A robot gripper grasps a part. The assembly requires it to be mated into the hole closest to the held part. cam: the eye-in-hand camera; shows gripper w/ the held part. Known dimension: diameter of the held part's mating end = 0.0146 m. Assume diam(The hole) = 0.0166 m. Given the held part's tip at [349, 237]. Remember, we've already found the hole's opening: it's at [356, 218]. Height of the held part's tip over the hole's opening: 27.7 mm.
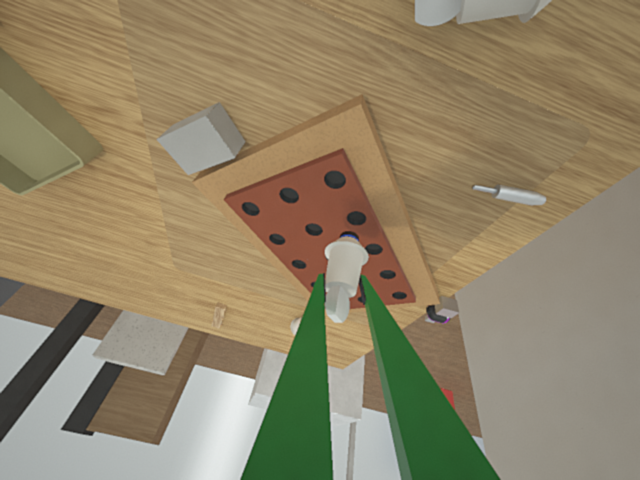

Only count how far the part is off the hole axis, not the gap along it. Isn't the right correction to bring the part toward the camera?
No

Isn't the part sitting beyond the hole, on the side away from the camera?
No

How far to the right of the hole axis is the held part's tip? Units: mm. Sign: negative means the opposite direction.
-3.8

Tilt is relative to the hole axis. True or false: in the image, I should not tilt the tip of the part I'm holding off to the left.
False

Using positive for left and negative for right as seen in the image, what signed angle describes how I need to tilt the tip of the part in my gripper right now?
2°

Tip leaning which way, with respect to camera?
Toward the camera.

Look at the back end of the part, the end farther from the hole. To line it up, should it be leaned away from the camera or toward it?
Toward it
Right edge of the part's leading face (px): [358, 238]
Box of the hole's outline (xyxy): [346, 211, 366, 225]
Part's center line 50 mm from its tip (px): [339, 296]
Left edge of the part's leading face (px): [340, 235]
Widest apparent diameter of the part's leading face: 19 px
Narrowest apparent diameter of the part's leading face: 12 px
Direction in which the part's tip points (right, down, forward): [0.20, -0.76, 0.62]
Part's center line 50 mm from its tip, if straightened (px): [342, 295]
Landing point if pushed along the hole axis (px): [352, 212]
